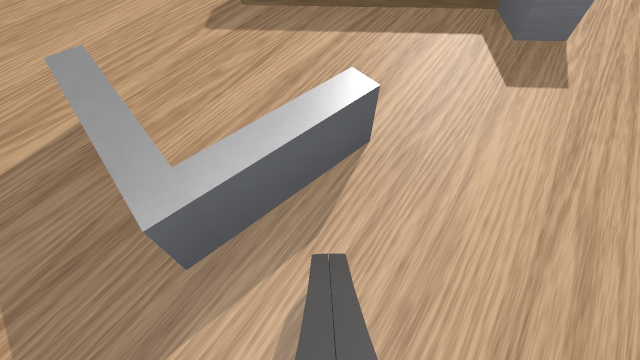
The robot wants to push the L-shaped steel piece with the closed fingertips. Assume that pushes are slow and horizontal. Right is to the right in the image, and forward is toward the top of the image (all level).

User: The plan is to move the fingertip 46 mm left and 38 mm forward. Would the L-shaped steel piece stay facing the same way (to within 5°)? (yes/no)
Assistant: yes
